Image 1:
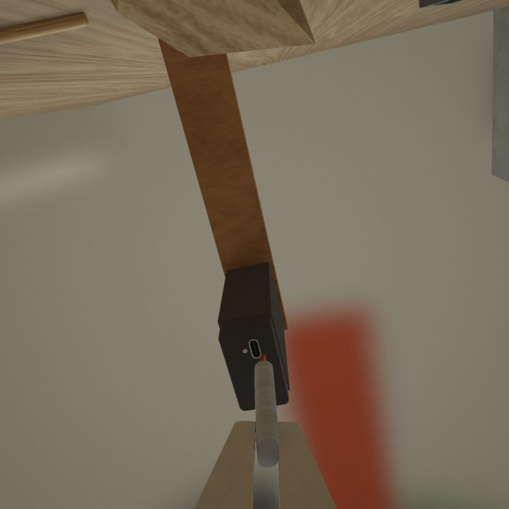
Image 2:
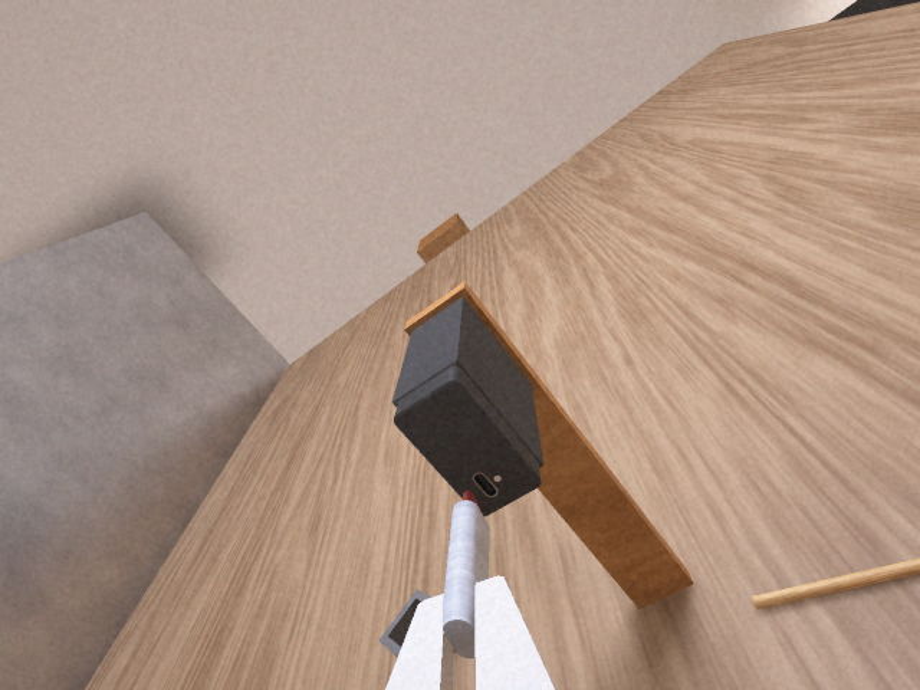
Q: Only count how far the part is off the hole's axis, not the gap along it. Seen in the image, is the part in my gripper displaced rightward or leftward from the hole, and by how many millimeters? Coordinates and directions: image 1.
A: Rightward, 3.3 mm
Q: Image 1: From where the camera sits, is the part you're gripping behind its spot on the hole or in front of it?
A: Behind
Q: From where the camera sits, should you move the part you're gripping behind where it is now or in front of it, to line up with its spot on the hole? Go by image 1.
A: In front
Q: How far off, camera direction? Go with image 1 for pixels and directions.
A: 1.4 mm too far from the camera.
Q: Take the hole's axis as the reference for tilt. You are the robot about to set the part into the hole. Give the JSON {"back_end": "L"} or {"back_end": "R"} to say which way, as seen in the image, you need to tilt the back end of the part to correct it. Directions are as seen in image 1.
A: {"back_end": "L"}
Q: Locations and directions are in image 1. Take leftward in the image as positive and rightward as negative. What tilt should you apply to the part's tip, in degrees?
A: -2°
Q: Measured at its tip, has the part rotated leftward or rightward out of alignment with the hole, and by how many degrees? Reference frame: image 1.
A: Leftward, 2°
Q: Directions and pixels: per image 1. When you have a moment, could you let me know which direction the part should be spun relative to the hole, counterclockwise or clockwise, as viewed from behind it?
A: Counterclockwise
